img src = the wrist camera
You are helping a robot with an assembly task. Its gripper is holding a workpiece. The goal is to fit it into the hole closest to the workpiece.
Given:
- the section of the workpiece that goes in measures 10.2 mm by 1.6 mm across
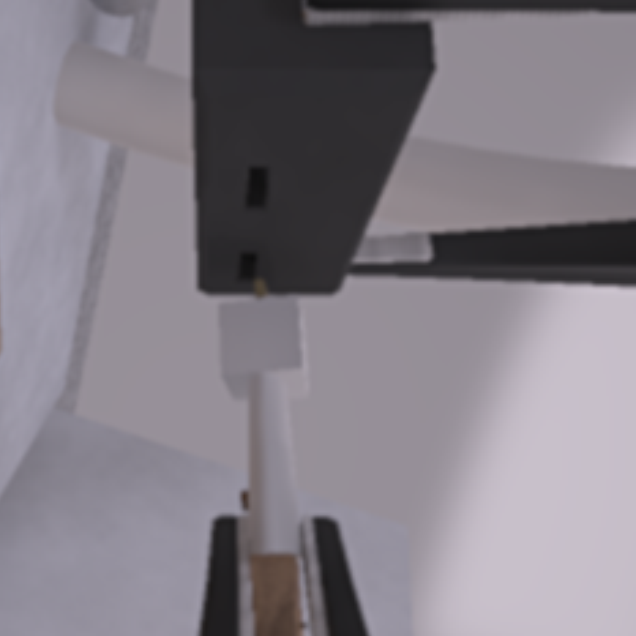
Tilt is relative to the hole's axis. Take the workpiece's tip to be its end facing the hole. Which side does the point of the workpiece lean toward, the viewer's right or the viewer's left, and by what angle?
The viewer's left, 2°
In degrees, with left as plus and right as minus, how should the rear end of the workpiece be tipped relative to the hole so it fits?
+2°
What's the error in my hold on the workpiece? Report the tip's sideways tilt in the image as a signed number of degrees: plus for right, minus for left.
-2°
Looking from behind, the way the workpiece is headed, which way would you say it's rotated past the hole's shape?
Counterclockwise.
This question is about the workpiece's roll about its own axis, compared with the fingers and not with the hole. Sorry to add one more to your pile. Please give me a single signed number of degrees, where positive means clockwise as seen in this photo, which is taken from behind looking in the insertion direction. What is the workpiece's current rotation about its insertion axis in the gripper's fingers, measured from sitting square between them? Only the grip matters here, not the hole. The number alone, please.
-9
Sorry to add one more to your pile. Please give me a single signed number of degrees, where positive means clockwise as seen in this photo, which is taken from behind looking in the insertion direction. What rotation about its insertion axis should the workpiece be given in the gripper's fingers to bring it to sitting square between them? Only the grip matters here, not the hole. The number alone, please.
9
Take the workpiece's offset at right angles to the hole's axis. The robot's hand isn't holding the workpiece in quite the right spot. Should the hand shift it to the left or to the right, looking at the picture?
It should shift it to the left.
